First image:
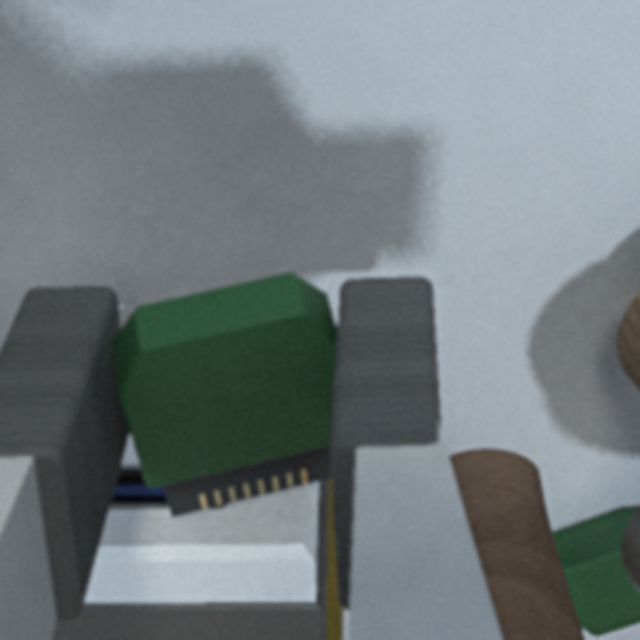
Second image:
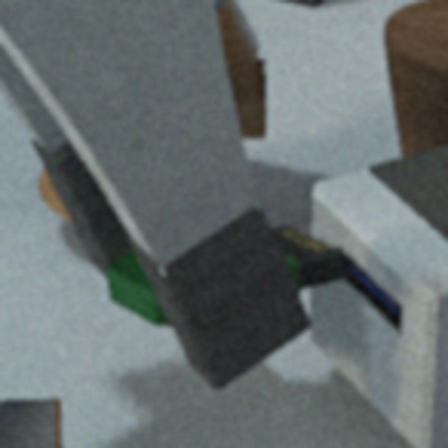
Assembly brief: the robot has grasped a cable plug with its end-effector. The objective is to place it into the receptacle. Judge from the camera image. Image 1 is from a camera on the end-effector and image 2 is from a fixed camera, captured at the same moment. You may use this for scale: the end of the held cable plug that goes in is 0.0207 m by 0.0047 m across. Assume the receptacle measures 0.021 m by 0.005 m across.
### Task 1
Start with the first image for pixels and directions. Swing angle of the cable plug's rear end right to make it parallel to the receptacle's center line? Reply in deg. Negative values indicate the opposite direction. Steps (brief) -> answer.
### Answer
Tip at (252, 481)
30 mm back along its center line: (225, 343)
If it were straight, that would be at (237, 331)
The difference has a component of 13.4 px left
At about 9.25 px/mm, that's 13.4 / 9.25 = 1.4 mm
Its rear end leans asin(1.4 / 30) = 3° that way, so its tip points right
Final answer: 3
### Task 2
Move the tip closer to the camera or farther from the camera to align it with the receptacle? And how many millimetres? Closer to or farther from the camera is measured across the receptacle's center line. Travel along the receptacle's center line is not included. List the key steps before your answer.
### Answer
The first image: tip at (252, 481), receptacle at (140, 486)
The second image: tip at (317, 250), receptacle at (370, 290)
Let g be the gap along the axis, d the offset away from the first image's camera, and s the offset to the right in the first image
s ≈ 13.6 mm
In the first image it looks -2.6 mm out along the axis: 0.54 g + 0.84 d - 0.06 s = -2.6
In the second image it looks 6.8 mm out along the axis: 0.9 g + 0.18 d + 0.4 s = 6.8
Solving: g = 2.2 mm, d = -3.6 mm
Final answer: 3.6 mm farther
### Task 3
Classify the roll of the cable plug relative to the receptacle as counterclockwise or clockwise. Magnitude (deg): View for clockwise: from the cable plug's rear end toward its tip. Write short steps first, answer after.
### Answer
Across its tip, its midline runs from (168, 501) to (334, 460)
Matched to the receptacle, that would run from (168, 483) to (336, 478)
So it's rolled about 14° counterclockwise
Final answer: 14° counterclockwise
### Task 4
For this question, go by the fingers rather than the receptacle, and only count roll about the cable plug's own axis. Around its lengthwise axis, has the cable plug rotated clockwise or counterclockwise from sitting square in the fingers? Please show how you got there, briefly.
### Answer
Across its tip, its midline runs from (168, 501) to (334, 460)
Square in the fingers, that would run from (168, 483) to (336, 478)
So it's rolled about 14° counterclockwise
Final answer: counterclockwise
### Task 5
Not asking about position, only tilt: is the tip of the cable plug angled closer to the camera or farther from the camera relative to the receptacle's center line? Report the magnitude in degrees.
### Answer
2° farther
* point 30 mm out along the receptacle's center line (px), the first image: (111, 339)
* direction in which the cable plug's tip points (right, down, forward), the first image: [0.03, 0.70, 0.71]
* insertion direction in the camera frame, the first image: [-0.01, 0.74, 0.68]
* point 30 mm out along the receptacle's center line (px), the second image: (211, 335)
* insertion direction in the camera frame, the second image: [0.87, -0.24, 0.42]
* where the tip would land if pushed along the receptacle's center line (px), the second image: (329, 247)
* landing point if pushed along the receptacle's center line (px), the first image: (253, 491)
